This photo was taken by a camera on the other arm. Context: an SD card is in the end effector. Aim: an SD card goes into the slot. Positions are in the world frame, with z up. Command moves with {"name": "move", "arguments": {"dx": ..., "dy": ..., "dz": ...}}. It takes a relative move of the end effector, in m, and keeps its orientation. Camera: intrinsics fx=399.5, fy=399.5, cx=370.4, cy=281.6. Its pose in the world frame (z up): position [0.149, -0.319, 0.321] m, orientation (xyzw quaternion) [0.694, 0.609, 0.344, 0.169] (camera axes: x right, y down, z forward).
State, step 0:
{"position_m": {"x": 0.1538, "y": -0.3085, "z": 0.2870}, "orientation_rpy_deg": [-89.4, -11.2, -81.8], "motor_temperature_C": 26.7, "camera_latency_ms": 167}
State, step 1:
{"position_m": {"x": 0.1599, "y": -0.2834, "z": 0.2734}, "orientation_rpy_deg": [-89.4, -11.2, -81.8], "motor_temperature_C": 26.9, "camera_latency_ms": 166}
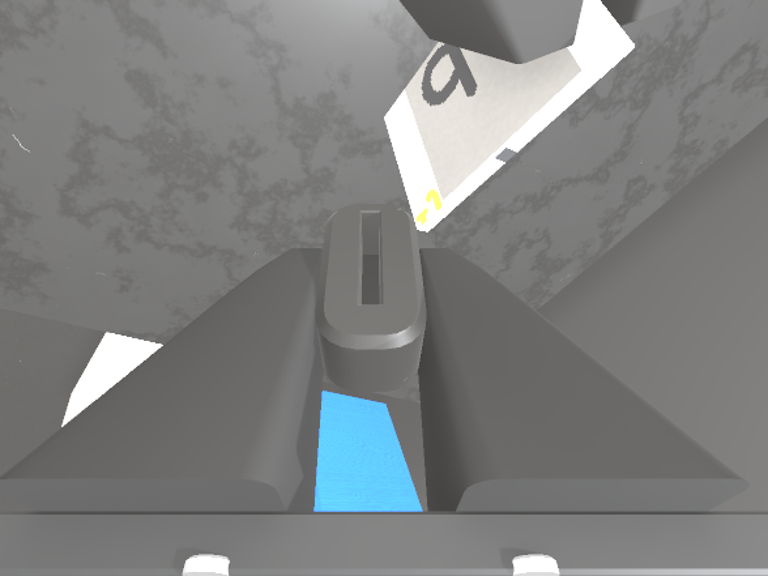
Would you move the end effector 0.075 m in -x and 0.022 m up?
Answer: {"name": "move", "arguments": {"dx": -0.0750, "dy": 0.0000, "dz": 0.0220}}
